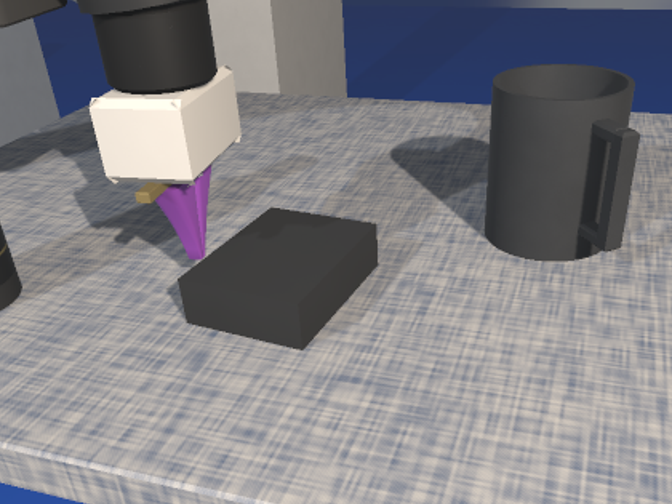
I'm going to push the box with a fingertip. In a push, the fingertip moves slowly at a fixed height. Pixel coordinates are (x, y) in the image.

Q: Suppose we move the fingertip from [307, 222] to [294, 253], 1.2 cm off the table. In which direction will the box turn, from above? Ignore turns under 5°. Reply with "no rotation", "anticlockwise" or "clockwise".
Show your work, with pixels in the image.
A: In the image, it goes mostly down.
The center of mass is at [285, 271].
The push's line passes through the center of mass.
Pushing down, through the center of mass, slides it with almost no turn.
Answer: no rotation
